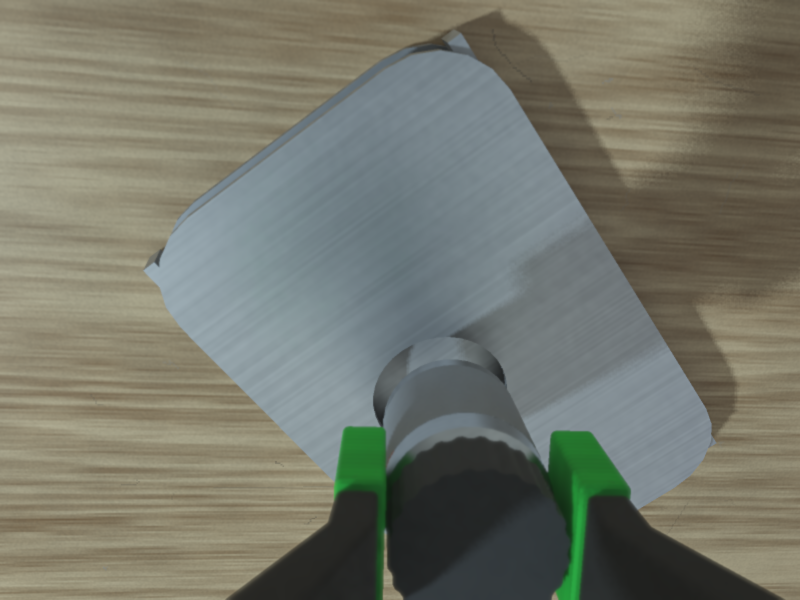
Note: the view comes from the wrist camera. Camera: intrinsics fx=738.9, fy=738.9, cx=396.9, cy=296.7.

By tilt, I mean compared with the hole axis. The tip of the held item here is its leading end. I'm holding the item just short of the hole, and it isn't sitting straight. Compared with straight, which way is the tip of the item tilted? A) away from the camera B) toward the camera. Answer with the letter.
A
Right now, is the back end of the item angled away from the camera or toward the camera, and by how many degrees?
Toward the camera, 14 degrees
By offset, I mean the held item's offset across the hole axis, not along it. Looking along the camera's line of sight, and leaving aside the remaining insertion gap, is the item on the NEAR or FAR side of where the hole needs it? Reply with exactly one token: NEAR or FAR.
NEAR
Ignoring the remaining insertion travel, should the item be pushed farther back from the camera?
Yes.
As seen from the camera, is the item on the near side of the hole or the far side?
near
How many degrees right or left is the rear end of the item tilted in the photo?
2° left.
